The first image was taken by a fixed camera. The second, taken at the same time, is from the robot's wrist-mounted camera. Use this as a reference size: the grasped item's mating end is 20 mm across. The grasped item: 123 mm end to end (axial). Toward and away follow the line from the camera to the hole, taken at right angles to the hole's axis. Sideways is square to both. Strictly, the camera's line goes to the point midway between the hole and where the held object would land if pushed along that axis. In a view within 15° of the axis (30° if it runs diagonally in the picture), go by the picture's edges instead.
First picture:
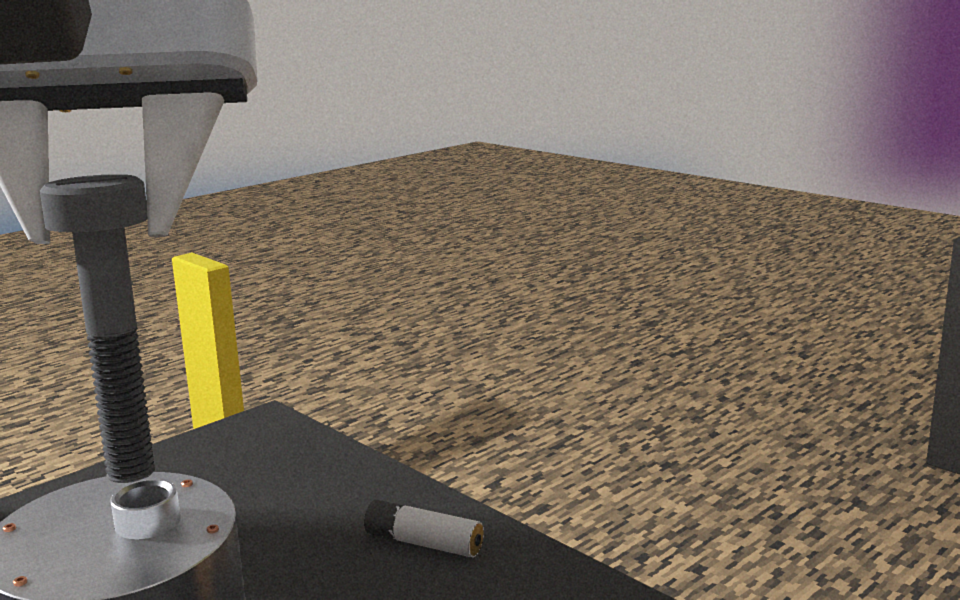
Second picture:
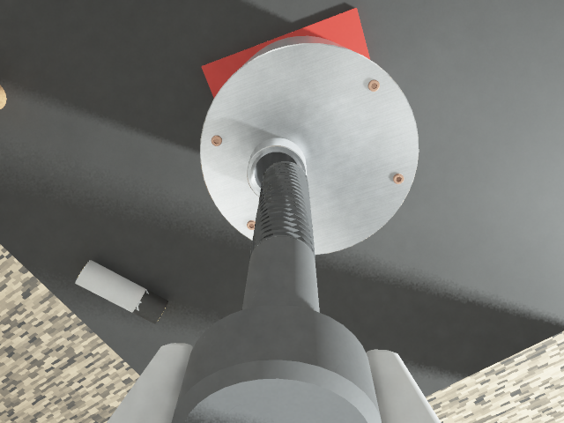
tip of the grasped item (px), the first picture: (131, 473)
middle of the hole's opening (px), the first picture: (143, 493)
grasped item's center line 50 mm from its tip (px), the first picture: (115, 359)
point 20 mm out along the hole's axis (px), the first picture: (137, 450)
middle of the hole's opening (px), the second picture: (276, 174)
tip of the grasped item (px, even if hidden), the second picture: (284, 182)
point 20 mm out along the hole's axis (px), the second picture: (275, 190)
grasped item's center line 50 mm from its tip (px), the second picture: (283, 241)
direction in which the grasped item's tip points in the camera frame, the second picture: [0.02, -0.44, 0.90]
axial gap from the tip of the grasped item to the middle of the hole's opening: 10.0 mm
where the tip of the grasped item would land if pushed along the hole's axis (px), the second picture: (285, 174)
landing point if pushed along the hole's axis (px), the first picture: (134, 494)
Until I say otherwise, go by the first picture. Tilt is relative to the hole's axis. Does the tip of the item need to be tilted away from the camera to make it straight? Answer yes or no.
yes
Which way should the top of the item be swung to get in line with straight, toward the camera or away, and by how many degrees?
Toward the camera, 3°
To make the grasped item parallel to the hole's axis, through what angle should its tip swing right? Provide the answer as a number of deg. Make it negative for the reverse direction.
1
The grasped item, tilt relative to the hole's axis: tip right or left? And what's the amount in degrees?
left, 1°
